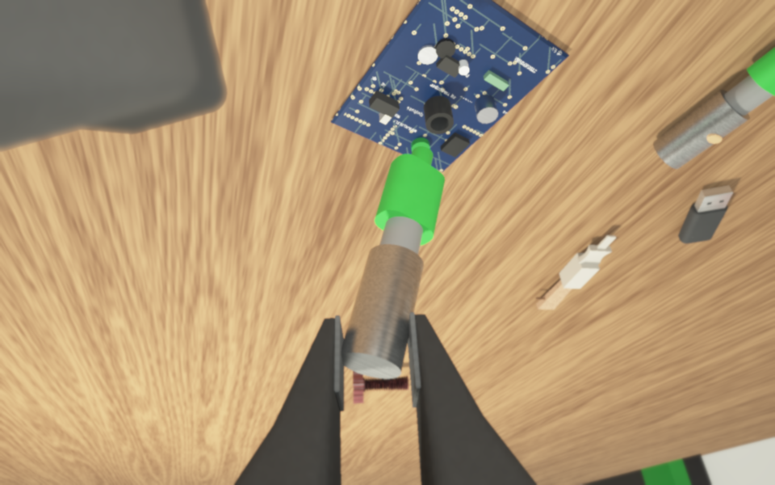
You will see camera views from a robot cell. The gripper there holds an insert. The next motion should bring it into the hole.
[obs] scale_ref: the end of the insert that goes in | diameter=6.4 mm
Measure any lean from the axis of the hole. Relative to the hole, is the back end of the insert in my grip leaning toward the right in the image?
No
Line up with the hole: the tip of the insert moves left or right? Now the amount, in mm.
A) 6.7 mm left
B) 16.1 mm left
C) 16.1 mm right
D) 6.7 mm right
D
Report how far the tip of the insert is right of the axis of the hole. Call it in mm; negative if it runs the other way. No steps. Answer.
-6.7
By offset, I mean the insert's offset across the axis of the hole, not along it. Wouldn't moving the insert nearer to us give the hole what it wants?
No
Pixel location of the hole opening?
x=439, y=123
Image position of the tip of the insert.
x=422, y=153
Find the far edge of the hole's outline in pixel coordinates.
x=440, y=130
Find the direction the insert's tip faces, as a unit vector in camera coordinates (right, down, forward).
[0.22, -0.81, 0.54]
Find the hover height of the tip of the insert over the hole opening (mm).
27.5
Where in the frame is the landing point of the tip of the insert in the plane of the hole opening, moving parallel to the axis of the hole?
x=415, y=92
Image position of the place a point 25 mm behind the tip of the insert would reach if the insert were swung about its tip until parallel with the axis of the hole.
x=430, y=222
